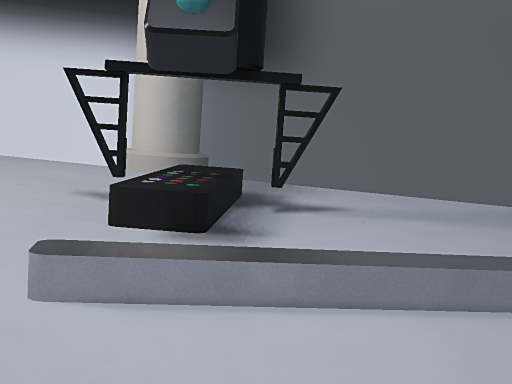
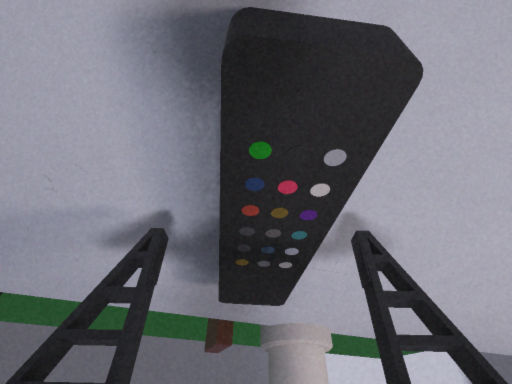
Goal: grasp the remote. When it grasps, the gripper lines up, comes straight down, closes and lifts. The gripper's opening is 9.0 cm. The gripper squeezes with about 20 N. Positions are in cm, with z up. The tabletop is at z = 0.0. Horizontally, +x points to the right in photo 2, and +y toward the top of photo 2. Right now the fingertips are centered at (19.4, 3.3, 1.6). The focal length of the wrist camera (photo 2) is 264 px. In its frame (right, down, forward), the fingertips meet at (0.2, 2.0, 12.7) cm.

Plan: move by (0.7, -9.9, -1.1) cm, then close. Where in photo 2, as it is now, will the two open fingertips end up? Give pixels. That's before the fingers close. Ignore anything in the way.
(210, 286) and (323, 287)

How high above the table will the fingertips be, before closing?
0.5 cm

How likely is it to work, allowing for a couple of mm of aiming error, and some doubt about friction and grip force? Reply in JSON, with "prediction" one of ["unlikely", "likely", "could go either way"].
{"prediction": "unlikely"}

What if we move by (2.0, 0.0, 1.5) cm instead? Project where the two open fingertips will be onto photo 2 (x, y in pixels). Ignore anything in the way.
(202, 262) and (405, 264)

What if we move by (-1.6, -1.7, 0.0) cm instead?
(145, 249) and (314, 252)

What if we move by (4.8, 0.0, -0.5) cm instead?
(264, 225) and (447, 227)
